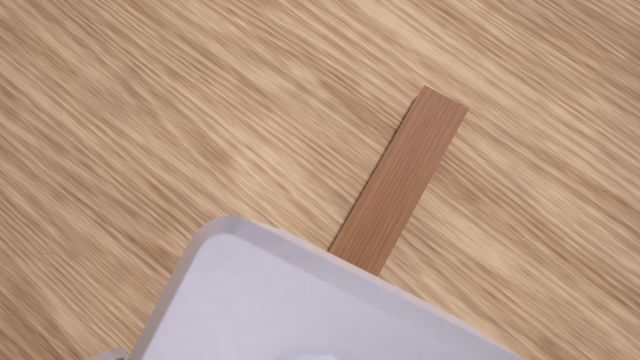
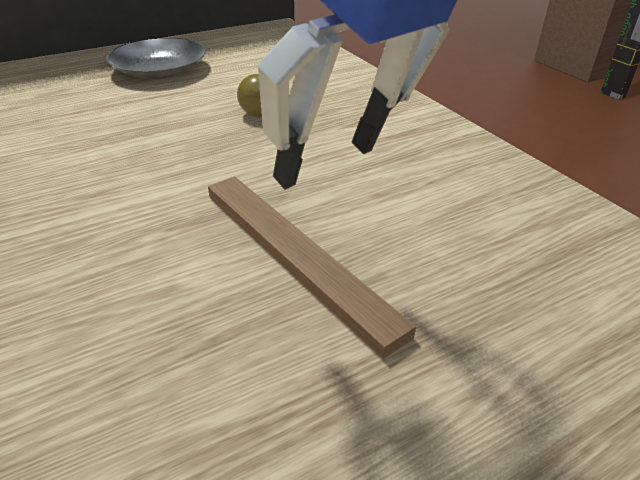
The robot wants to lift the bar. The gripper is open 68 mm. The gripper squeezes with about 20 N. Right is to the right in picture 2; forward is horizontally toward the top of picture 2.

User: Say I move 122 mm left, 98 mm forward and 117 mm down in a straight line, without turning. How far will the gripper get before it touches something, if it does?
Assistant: About 171 mm
